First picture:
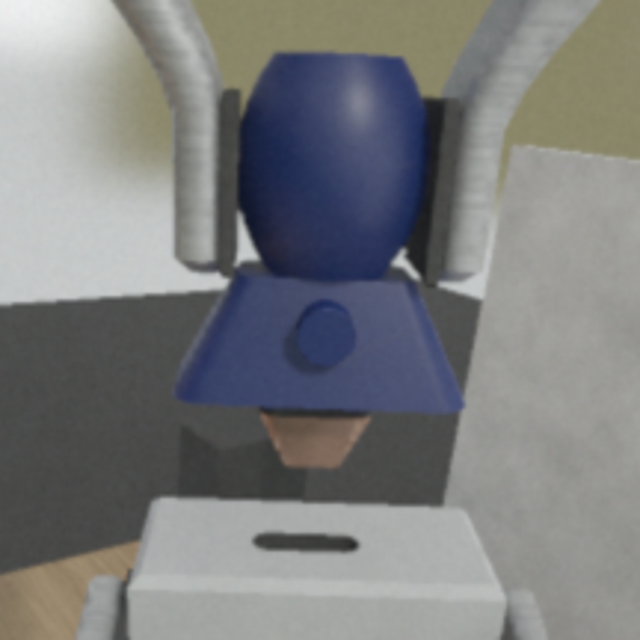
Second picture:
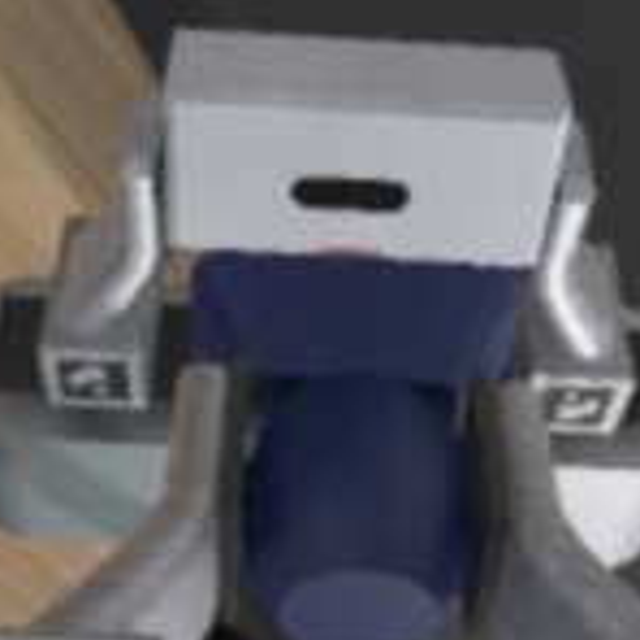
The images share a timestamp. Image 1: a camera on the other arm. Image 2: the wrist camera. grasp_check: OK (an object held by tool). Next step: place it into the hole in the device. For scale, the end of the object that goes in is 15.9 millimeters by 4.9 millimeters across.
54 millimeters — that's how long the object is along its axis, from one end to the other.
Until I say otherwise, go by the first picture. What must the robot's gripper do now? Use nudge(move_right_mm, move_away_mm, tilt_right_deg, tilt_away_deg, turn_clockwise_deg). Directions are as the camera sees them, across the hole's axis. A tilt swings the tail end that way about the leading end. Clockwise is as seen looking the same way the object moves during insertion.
nudge(0.0, 0.0, 0, 0, 0)

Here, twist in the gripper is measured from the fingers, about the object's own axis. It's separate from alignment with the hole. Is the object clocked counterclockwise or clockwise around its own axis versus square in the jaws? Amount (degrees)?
0°
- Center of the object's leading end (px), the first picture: (311, 463)
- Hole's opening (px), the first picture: (306, 542)
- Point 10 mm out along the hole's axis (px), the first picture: (310, 484)
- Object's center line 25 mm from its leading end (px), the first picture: (322, 294)
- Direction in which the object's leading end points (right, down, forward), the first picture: [-0.04, 0.91, 0.42]
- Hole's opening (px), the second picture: (350, 194)
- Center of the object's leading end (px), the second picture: (351, 256)
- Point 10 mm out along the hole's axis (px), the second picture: (351, 239)
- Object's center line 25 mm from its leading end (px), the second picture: (354, 395)
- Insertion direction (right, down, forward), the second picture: [0.02, -0.62, 0.78]
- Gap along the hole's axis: 0.0135 m
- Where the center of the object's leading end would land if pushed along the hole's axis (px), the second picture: (350, 194)
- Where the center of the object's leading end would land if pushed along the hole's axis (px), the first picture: (306, 542)
